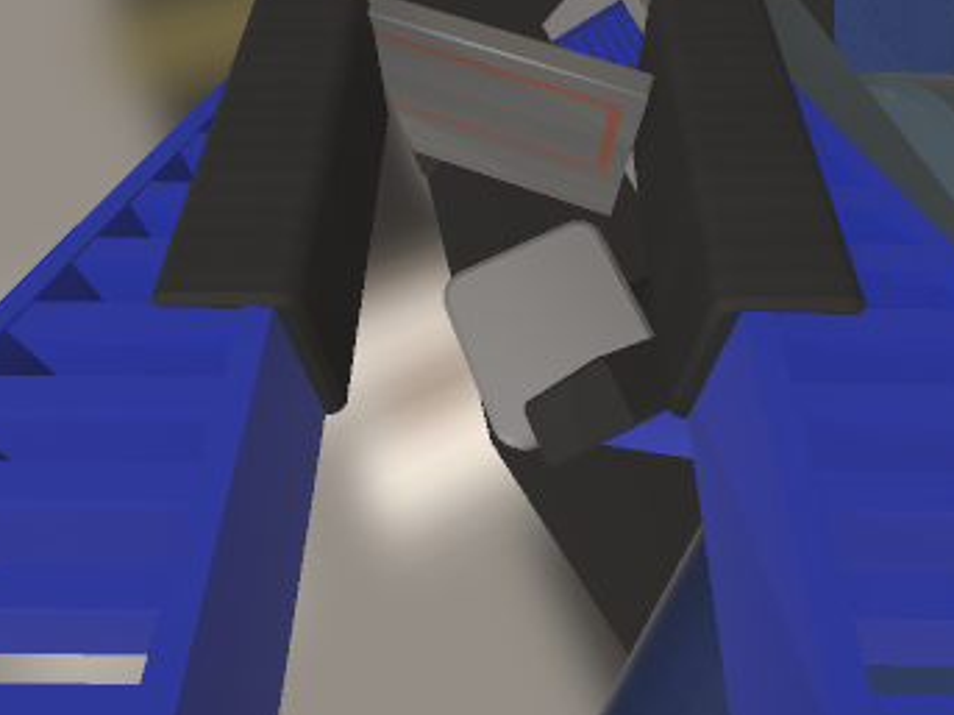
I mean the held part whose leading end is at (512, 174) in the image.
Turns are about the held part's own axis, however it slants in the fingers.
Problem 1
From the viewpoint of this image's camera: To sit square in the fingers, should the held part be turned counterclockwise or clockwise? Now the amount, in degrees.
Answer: counterclockwise, 19.5 deg

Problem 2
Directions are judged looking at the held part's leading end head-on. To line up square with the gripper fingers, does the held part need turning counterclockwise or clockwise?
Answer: clockwise
